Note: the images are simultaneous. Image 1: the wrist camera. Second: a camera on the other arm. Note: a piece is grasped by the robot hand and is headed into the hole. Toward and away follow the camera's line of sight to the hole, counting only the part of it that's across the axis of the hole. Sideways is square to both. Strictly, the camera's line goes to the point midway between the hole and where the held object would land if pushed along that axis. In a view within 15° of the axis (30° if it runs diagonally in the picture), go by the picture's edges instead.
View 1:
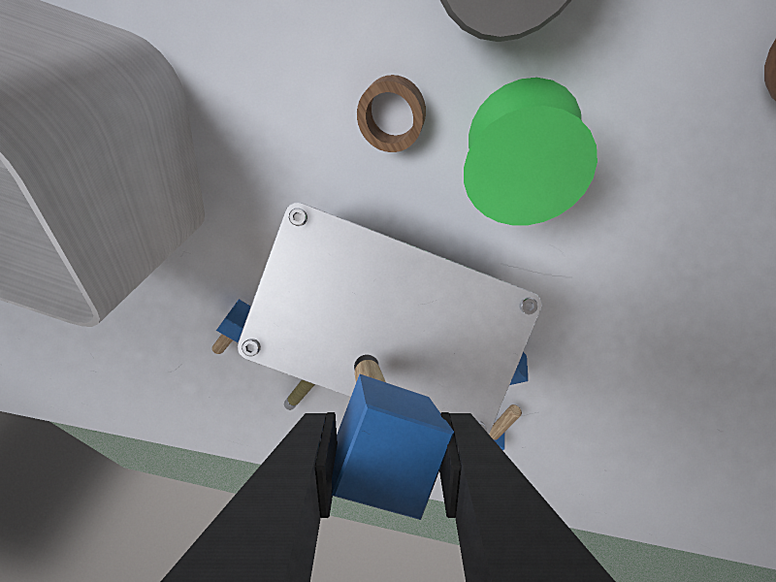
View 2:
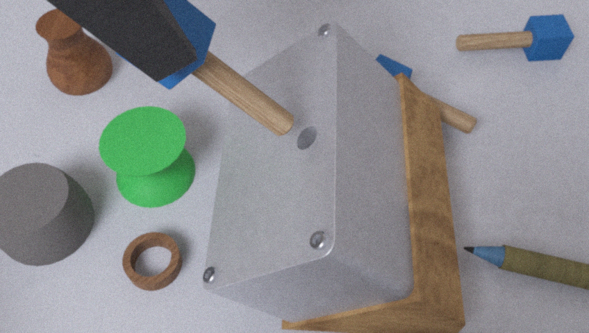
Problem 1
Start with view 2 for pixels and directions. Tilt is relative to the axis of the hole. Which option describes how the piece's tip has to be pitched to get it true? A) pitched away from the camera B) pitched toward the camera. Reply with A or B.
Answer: A

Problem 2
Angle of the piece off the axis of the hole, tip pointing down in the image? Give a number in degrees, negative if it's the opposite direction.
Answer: 1

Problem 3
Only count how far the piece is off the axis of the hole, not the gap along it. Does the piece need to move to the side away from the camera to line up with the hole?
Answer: No

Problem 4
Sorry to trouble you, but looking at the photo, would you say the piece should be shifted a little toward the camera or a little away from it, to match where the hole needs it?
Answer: toward
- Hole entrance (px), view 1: (366, 367)
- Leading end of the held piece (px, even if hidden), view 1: (367, 371)
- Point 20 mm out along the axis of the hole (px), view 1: (364, 384)
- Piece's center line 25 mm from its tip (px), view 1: (374, 396)
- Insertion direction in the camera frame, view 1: [-0.03, -0.08, 1.00]
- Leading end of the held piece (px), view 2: (287, 126)
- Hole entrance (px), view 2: (306, 137)
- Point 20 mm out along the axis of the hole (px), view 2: (268, 110)
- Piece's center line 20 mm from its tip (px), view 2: (244, 95)
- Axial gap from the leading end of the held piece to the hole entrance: 9.3 mm
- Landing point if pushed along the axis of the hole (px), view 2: (304, 138)
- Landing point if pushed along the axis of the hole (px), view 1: (368, 364)

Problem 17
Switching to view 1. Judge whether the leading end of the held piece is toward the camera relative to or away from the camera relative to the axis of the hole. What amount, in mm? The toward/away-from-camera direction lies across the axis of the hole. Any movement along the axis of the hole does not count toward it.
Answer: 1.2 mm toward
